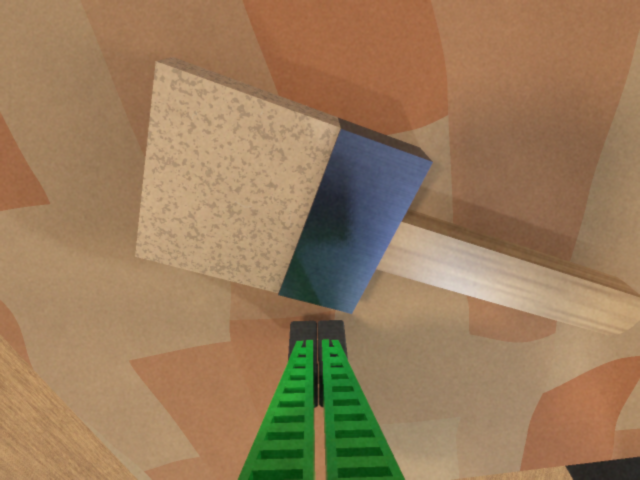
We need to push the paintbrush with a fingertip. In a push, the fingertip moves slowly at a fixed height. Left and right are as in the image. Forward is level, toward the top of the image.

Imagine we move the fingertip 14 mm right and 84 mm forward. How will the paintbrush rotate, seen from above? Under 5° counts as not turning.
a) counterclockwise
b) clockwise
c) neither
b

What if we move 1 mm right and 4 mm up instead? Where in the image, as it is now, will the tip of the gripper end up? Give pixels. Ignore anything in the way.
(320, 346)
